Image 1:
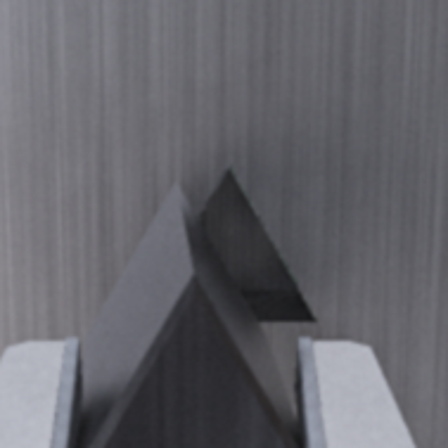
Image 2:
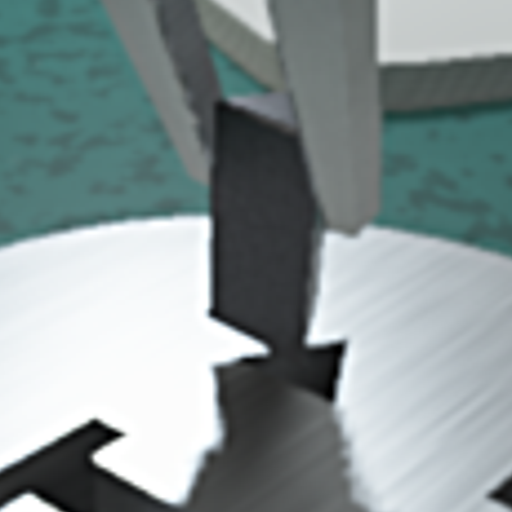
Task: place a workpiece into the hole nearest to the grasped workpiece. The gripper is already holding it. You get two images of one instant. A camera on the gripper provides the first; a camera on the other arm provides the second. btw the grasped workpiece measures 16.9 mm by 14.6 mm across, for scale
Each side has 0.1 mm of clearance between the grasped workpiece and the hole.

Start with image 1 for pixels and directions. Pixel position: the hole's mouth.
[228, 272]
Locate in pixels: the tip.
[175, 283]
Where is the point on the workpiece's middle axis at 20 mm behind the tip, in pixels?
[184, 353]
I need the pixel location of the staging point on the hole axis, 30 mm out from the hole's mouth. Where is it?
[243, 358]
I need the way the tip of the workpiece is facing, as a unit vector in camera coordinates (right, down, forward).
[-0.06, -0.28, 0.96]
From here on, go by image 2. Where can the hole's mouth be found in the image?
[305, 365]
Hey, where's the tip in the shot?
[275, 331]
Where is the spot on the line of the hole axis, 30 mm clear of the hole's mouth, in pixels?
[321, 160]
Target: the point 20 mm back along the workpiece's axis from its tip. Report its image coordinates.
[284, 202]
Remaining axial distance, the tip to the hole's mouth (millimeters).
3 mm
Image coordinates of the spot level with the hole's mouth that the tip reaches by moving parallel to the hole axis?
[274, 353]
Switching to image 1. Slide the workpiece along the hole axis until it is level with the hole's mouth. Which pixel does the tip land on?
[176, 276]
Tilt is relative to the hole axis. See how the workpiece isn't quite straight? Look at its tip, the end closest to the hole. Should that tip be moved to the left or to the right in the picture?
Right
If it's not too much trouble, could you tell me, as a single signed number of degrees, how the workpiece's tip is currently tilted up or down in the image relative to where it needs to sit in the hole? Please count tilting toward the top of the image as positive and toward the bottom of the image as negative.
+3°
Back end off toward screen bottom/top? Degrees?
Toward screen bottom, 3°
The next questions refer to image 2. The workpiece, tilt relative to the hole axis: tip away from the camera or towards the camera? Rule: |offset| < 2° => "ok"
Away
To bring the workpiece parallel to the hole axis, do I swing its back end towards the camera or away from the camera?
Away
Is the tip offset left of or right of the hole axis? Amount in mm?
4 mm left
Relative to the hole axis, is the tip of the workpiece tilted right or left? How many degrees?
0°
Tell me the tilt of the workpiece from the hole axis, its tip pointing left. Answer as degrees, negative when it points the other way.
0
